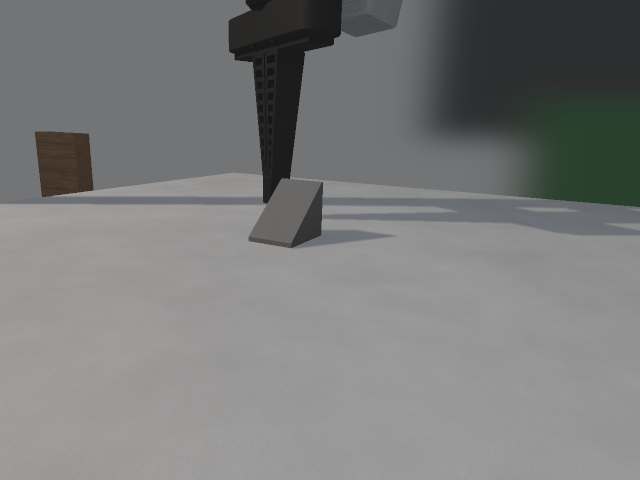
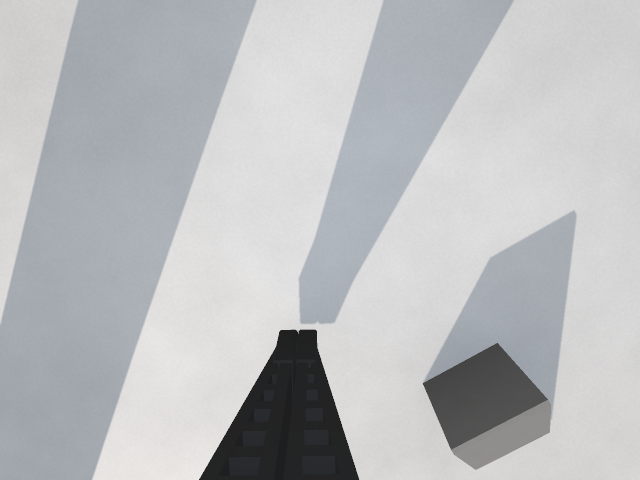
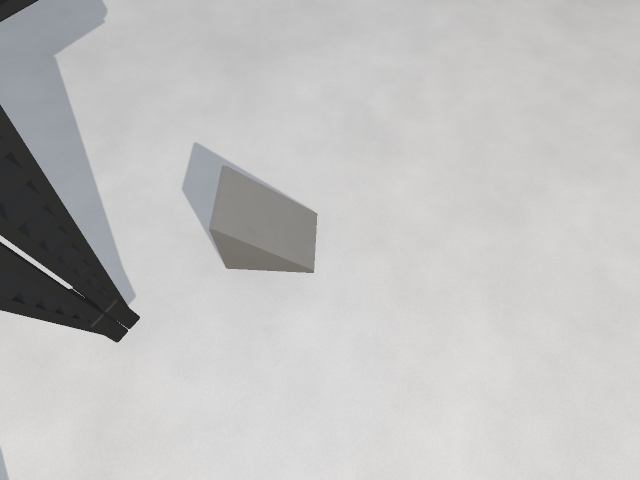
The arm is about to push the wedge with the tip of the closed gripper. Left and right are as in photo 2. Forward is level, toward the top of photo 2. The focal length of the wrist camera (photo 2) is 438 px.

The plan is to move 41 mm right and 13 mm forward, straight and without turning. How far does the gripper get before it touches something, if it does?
All the way

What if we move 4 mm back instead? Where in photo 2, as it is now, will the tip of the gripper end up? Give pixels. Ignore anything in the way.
[299, 362]

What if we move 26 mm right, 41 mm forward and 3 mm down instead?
[377, 235]

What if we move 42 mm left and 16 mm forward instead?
[174, 308]

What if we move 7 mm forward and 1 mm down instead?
[298, 333]
